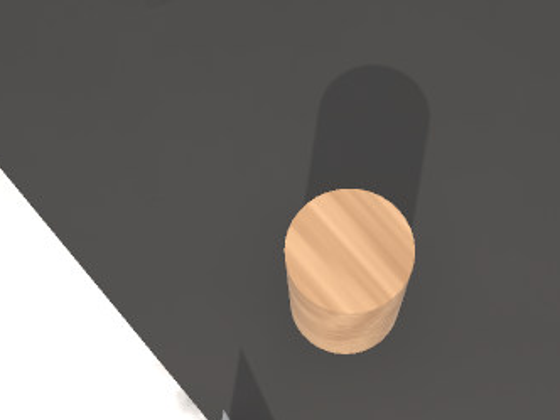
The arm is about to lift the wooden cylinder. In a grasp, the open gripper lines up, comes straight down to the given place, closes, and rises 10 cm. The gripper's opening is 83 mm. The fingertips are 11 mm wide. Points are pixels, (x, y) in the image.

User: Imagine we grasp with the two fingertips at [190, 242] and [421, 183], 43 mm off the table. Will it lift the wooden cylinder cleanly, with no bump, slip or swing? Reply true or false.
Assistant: false
